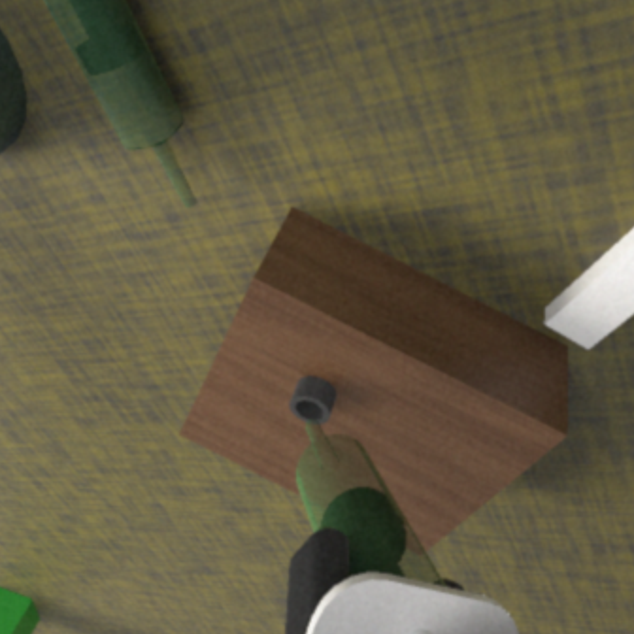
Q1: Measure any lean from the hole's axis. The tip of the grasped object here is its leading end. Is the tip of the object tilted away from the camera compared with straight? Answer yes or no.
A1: yes
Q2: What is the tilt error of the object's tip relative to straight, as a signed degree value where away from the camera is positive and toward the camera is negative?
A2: +38°
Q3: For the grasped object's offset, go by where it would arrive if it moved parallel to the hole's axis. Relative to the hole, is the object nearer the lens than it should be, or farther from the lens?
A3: Nearer
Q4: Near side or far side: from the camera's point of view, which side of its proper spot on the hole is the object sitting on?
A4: Near side
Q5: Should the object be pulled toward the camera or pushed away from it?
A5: pushed
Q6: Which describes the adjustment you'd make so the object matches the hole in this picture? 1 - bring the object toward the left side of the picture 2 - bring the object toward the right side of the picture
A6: 1
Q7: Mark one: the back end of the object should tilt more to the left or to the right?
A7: left
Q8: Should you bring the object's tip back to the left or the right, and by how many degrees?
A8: The right, 19°
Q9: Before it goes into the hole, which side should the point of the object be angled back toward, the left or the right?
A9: It should be angled back toward the right.
